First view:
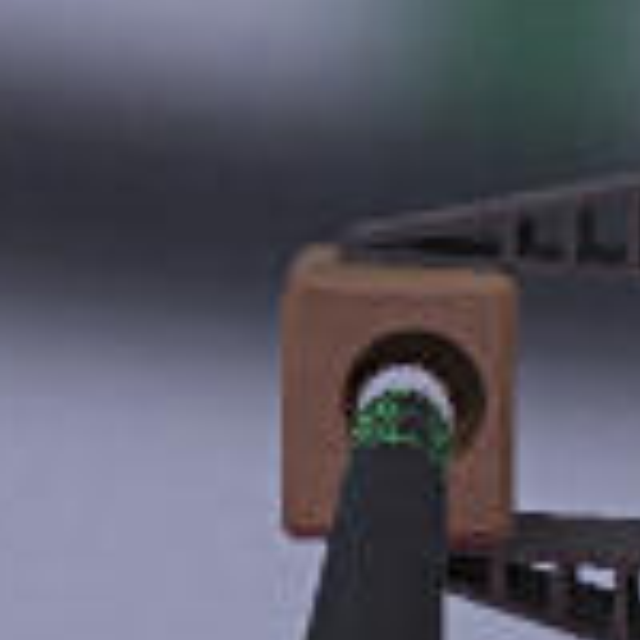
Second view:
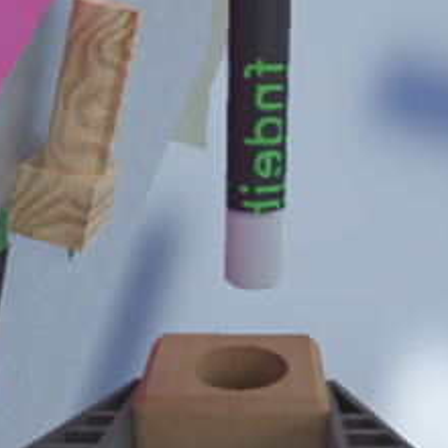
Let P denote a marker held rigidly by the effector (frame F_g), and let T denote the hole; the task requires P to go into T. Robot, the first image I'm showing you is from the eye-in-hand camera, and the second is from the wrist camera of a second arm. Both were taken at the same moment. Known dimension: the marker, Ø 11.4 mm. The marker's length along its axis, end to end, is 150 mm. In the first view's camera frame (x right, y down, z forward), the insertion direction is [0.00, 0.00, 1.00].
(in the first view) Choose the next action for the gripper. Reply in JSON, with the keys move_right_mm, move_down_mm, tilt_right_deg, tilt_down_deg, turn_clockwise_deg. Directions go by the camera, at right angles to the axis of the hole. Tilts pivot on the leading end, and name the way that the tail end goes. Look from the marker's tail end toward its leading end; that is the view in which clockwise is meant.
{"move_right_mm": 0.8, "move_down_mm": 2.3, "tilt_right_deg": 0, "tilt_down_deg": 0, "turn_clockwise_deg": 0}
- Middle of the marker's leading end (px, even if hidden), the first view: x=404, y=411
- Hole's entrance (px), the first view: x=414, y=401
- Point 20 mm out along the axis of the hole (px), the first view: x=410, y=434
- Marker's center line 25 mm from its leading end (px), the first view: x=398, y=457
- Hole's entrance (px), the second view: x=240, y=366
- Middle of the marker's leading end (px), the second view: x=253, y=281
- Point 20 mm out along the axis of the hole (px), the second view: x=242, y=267
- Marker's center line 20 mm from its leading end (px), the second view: x=255, y=179
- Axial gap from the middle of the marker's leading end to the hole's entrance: 17 mm
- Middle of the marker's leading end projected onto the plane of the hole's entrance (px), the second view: x=252, y=364
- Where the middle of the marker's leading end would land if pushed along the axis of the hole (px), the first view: x=408, y=383
